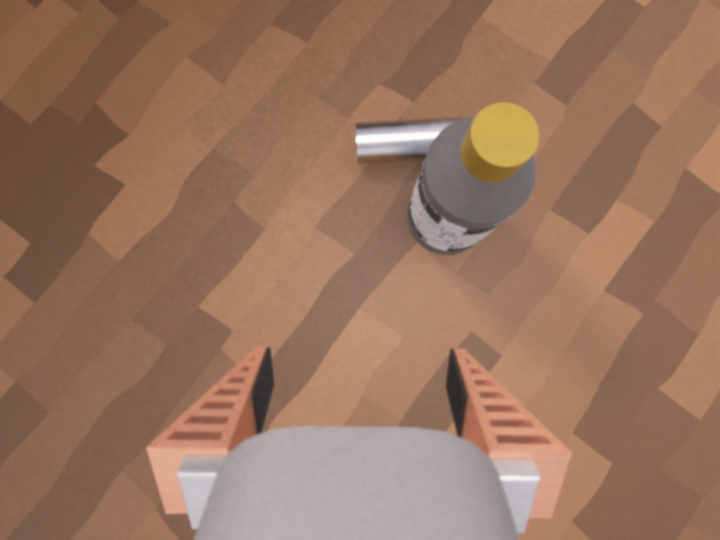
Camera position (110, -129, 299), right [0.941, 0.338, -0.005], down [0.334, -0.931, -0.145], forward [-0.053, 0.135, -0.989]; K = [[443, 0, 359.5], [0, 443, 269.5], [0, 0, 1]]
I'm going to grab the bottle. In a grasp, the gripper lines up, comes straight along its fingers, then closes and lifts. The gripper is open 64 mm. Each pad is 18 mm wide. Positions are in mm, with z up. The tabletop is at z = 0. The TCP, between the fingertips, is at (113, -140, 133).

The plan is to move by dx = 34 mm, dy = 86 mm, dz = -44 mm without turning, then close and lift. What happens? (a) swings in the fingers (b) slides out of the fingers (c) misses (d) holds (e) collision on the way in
b

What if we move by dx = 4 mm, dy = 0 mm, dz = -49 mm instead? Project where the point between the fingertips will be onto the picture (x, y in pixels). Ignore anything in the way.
(368, 362)

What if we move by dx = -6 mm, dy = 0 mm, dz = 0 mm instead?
(345, 361)
